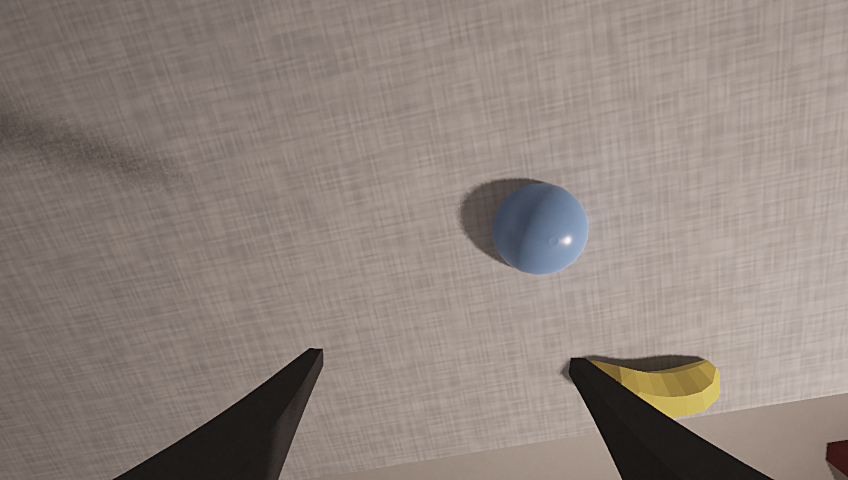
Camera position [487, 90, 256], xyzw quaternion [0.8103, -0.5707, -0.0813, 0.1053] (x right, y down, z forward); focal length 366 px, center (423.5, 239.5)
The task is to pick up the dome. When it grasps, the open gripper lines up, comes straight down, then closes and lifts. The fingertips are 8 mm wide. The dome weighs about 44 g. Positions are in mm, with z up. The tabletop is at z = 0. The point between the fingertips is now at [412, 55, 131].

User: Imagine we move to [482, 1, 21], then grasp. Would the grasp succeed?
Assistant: No.

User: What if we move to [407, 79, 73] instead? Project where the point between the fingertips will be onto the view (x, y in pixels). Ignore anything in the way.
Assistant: [396, 292]

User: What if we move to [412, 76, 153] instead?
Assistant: [388, 380]
